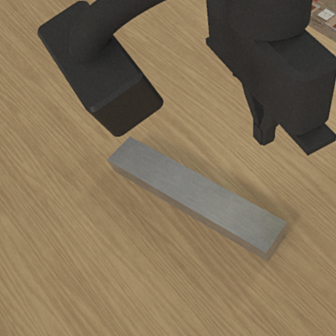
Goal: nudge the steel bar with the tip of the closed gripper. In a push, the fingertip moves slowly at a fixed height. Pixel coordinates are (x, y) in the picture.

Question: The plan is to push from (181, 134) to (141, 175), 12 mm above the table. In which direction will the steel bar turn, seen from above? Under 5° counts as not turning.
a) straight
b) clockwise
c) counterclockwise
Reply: c
